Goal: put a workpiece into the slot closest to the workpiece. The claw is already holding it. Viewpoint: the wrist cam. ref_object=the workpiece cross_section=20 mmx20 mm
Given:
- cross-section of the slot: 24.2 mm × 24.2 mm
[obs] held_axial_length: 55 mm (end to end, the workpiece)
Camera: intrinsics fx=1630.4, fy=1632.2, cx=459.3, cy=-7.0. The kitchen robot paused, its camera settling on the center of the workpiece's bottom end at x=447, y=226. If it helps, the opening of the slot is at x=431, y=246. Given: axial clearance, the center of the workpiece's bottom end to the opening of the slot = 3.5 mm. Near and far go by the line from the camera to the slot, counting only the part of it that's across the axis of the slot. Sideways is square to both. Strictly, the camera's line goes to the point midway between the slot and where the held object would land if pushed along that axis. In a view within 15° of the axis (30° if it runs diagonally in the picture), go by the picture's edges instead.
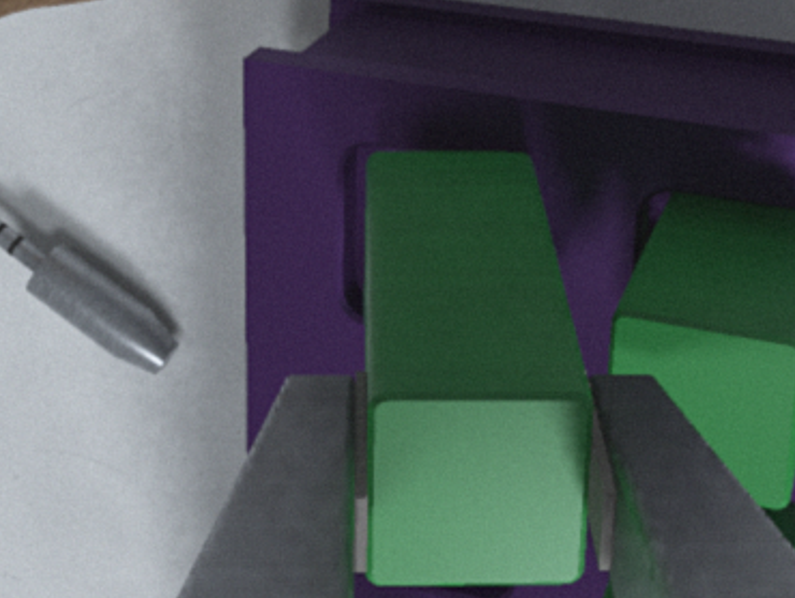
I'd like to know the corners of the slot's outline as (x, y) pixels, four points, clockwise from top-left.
x=342, y=143, x=528, y=171, x=520, y=349, x=340, y=316
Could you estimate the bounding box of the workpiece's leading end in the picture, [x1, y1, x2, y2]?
[369, 154, 527, 295]
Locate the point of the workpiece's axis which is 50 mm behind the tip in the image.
x=474, y=459
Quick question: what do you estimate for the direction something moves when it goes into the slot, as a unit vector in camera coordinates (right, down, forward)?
[0.30, -0.27, 0.91]
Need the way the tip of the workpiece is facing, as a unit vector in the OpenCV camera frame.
[-0.06, -0.30, 0.95]
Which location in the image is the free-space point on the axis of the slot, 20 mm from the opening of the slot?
x=375, y=319
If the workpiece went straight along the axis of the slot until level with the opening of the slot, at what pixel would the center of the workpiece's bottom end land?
x=456, y=214
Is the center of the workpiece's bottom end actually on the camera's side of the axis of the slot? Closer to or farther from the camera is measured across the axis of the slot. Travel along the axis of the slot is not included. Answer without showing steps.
yes
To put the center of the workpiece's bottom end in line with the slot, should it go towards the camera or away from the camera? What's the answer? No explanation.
away
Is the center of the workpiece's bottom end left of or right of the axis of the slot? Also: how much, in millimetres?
0 mm
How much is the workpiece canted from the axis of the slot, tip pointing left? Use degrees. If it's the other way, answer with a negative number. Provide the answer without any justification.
17.6
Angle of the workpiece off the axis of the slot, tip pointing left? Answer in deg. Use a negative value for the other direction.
17.6
